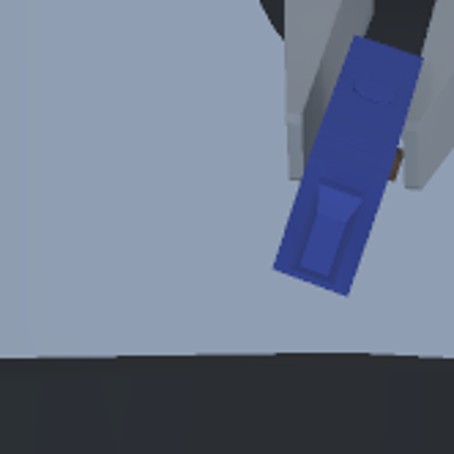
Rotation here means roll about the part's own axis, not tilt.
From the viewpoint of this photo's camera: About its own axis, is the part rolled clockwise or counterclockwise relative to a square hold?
clockwise
